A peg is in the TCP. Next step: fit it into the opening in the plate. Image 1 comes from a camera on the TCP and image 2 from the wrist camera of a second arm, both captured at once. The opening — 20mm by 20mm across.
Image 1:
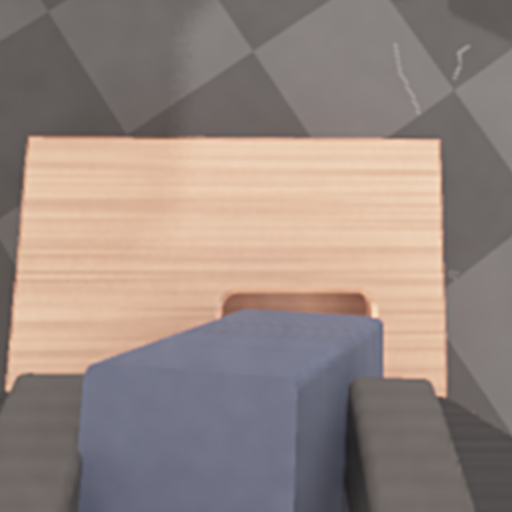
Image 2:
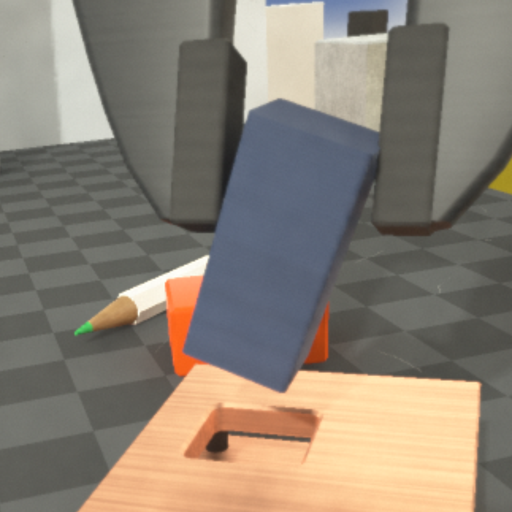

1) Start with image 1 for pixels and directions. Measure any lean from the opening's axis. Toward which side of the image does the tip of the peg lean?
Right
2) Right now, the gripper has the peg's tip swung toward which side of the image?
Right
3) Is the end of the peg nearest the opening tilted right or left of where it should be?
right
